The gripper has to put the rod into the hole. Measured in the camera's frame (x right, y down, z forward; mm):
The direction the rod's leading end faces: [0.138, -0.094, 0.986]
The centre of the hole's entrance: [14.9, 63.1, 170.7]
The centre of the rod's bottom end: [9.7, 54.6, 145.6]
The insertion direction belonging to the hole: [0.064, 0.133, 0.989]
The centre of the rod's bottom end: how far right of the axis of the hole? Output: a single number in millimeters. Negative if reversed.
-3.5
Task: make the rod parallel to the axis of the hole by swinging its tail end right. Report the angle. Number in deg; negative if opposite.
4
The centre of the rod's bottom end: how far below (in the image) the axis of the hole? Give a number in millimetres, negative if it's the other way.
-5.1
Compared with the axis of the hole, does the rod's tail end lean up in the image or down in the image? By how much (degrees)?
Down, 13°
